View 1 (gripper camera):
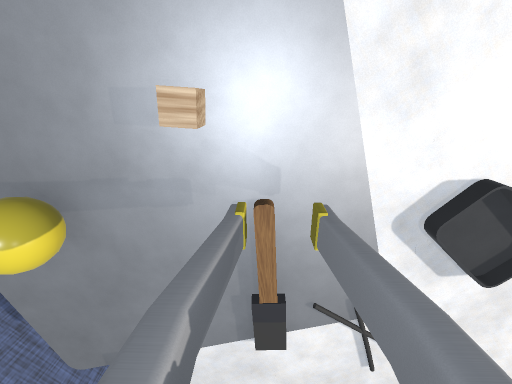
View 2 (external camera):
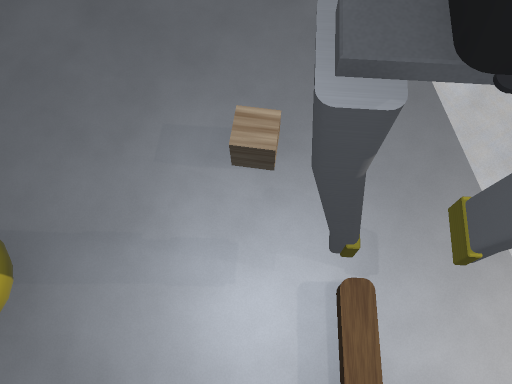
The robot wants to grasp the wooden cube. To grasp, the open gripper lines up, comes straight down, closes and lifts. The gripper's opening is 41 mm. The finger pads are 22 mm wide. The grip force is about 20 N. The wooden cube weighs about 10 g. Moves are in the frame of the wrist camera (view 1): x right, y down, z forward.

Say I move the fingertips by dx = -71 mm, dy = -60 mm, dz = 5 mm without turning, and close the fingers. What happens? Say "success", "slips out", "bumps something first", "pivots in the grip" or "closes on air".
closes on air
